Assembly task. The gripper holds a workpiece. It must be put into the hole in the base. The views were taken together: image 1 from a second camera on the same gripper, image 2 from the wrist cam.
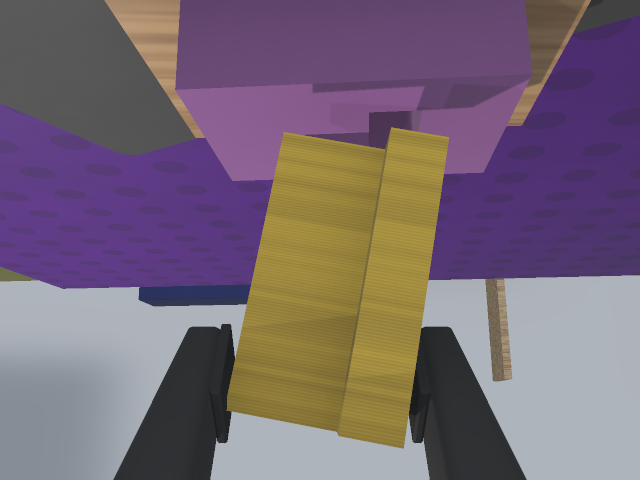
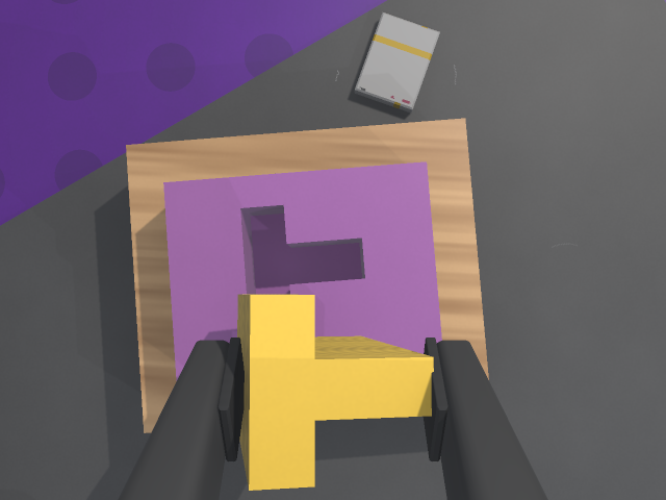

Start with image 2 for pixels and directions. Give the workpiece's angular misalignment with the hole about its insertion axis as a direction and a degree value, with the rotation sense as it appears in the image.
clockwise 4.5 deg

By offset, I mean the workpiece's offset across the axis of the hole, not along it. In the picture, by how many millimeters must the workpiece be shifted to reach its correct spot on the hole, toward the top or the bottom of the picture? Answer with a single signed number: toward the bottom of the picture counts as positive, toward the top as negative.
-23.5 mm

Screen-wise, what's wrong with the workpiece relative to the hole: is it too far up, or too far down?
It's too far down on the screen.

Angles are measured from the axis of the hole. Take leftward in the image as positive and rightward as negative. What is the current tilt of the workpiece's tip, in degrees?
10.9°

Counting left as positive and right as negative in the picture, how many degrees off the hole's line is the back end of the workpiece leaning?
-10.9°
